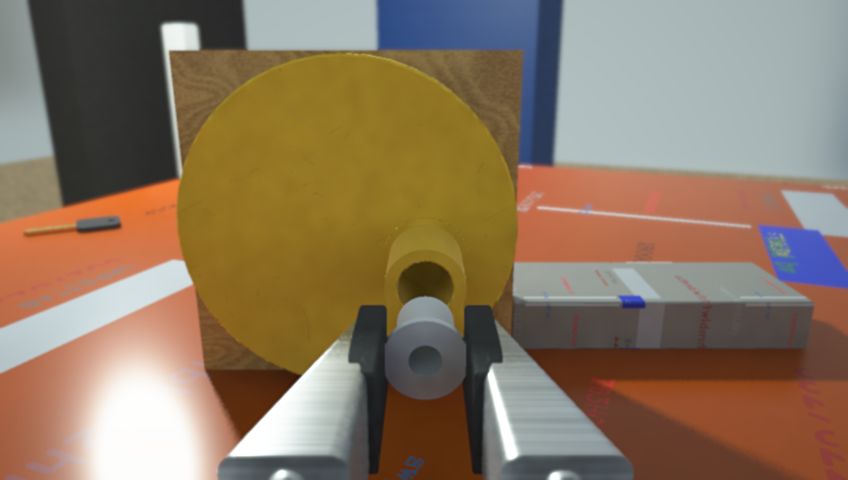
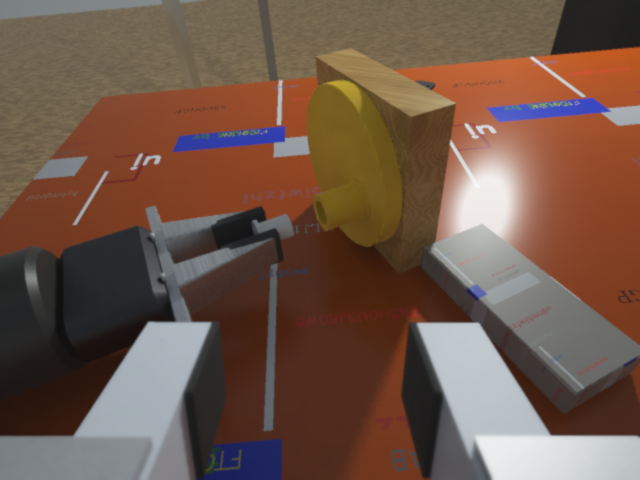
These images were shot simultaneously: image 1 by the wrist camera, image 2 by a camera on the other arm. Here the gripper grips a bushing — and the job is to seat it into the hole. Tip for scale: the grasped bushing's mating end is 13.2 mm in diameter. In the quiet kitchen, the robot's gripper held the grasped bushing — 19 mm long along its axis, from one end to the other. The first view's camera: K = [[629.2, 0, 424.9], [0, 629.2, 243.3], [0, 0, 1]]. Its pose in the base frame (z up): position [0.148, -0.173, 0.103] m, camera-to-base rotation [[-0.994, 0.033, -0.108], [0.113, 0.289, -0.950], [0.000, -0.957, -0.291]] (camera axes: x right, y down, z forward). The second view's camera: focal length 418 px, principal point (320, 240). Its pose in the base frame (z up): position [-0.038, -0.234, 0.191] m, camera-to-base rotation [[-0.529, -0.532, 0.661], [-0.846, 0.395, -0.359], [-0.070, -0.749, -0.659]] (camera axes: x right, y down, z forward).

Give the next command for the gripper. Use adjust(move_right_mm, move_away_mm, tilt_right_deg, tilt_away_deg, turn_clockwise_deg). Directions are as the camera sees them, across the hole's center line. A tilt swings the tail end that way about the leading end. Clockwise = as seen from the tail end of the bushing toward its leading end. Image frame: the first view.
adjust(0.0, -0.8, 0, 0, 0)
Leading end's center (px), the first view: (425, 322)
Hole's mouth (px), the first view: (425, 289)
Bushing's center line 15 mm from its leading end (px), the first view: (425, 352)
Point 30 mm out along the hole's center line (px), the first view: (425, 338)
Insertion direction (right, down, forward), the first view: [0.00, -0.29, 0.96]
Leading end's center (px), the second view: (289, 225)
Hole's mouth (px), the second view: (320, 213)
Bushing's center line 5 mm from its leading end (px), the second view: (281, 228)
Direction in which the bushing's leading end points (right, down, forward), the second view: [0.90, -0.33, 0.28]
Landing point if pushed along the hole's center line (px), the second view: (320, 214)
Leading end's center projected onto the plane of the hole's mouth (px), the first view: (425, 292)
